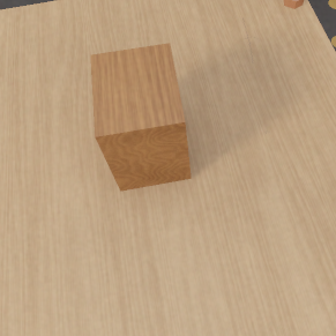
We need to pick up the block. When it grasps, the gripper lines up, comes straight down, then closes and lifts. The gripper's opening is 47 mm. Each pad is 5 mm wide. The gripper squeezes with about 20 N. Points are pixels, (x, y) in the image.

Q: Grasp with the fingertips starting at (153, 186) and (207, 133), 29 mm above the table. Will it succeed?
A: No
